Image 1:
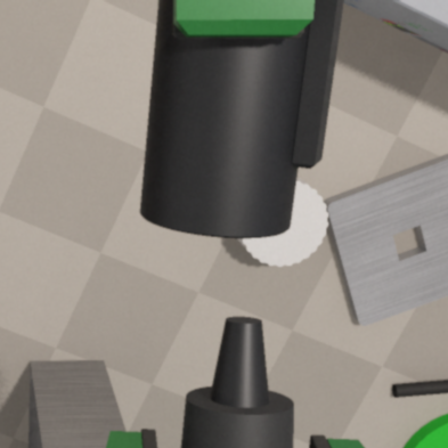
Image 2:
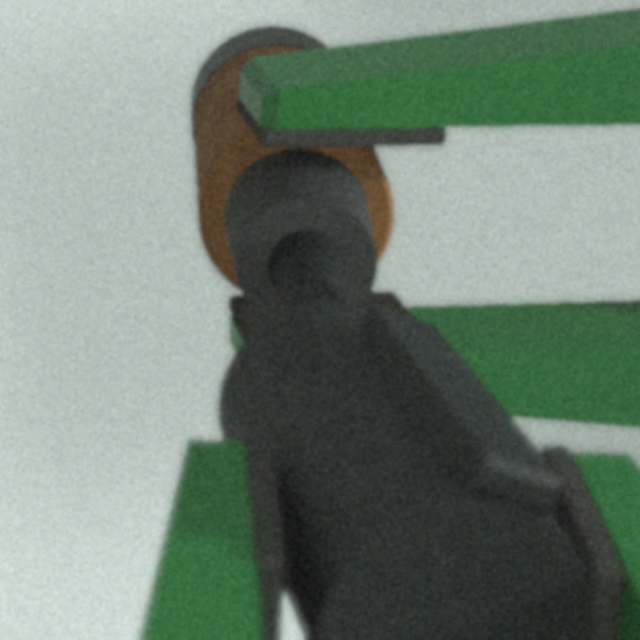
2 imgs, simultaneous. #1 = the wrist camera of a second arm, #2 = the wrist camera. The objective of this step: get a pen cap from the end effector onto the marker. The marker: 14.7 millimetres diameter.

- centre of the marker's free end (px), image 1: (243, 319)
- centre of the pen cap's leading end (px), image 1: (214, 220)
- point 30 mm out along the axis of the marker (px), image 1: (257, 68)
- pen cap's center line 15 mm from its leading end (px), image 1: (228, 94)
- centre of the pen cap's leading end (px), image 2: (324, 402)
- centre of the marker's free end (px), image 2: (315, 304)
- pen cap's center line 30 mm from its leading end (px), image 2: (418, 565)
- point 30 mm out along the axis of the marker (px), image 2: (347, 449)
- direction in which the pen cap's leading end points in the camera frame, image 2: [-0.09, -0.24, 0.97]
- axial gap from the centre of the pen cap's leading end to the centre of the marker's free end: 1.21 cm
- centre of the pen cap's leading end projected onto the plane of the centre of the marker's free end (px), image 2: (313, 348)
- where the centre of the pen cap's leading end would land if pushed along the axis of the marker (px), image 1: (209, 318)
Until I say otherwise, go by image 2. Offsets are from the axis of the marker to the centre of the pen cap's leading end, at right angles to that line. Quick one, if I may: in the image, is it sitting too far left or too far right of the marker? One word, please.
left
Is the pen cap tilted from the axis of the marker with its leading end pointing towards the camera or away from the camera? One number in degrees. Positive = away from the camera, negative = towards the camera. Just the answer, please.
1
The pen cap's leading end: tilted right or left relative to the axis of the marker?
left
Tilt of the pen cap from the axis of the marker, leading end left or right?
left
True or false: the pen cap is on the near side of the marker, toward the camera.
False
